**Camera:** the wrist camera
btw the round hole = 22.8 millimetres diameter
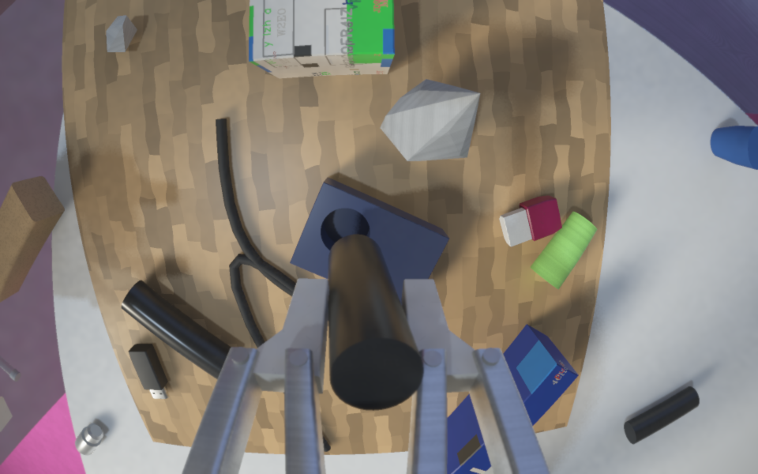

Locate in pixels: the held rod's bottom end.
[355, 260]

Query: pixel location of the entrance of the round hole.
[345, 232]

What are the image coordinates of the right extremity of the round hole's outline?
[369, 236]

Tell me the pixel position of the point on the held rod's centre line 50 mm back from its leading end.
[368, 330]

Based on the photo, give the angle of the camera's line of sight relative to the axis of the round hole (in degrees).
15°

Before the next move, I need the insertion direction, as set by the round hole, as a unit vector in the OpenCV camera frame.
[-0.03, -0.27, 0.96]

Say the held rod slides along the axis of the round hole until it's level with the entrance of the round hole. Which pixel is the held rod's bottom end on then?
[357, 238]

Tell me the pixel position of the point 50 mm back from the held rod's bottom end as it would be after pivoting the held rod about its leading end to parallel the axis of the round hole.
[350, 323]

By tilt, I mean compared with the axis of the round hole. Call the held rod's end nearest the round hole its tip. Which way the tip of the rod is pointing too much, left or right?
It points too much to the left.

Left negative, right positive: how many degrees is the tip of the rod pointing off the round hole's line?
-6°

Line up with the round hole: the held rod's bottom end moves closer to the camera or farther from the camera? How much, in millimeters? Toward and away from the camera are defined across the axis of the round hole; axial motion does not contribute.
Closer, 2 mm

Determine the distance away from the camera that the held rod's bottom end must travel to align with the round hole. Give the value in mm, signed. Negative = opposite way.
-2

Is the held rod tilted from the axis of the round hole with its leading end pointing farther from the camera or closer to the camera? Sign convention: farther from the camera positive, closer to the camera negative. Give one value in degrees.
-2

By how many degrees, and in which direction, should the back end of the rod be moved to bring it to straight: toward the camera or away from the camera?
2°, toward the camera

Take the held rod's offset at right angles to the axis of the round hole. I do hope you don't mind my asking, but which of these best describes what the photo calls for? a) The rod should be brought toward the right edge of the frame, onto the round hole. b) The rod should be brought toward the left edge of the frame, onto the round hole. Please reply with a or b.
b
